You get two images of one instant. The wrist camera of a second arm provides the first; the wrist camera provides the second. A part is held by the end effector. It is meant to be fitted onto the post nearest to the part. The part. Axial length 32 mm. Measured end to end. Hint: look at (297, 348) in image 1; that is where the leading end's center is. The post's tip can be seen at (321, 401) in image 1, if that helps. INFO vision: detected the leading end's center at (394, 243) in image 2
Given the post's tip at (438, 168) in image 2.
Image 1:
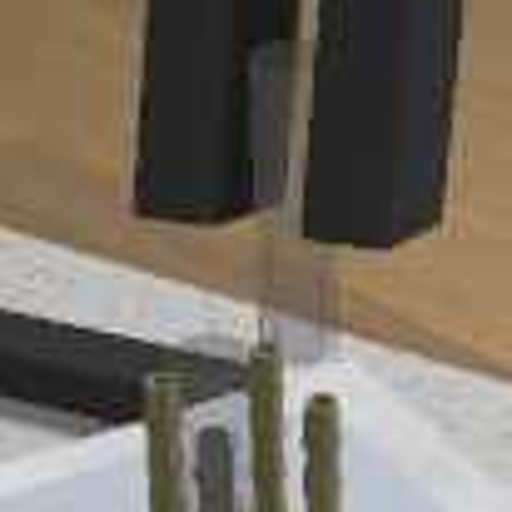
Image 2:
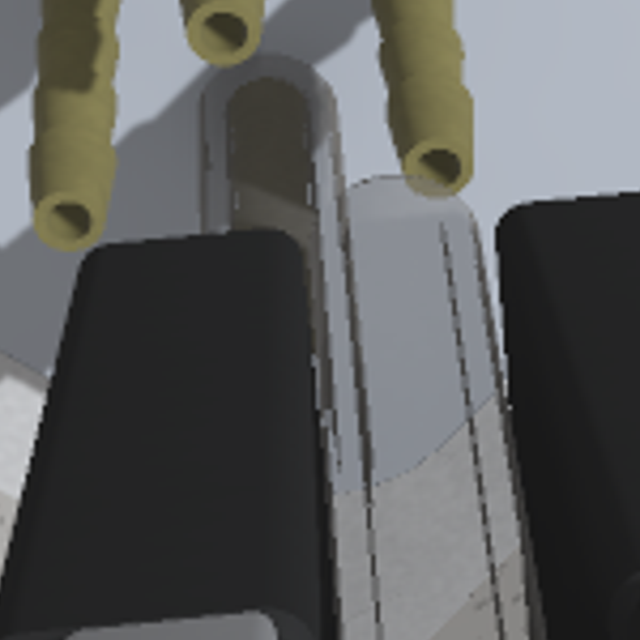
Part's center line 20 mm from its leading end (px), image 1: (293, 170)
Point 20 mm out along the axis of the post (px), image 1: (319, 228)
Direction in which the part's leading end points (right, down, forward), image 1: [0.02, 0.87, 0.49]
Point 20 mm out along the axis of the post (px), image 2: (477, 423)
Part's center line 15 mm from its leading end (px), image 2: (418, 443)
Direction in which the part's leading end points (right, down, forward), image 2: [-0.08, -0.58, 0.81]
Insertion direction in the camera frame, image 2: [-0.09, -0.58, 0.81]
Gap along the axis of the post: 6 mm
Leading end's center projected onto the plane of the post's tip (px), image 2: (386, 174)
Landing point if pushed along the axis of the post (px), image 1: (298, 397)

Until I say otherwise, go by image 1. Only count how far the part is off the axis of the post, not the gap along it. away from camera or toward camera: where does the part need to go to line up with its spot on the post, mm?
toward camera, 1 mm

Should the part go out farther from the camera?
No

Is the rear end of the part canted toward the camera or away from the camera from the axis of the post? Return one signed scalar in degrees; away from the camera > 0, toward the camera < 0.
0

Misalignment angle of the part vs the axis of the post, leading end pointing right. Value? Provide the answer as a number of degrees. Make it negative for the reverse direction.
0

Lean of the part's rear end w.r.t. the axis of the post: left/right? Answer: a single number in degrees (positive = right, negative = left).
0

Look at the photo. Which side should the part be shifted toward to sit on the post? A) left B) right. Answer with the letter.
B

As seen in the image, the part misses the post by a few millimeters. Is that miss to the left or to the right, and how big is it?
To the left, 2 mm
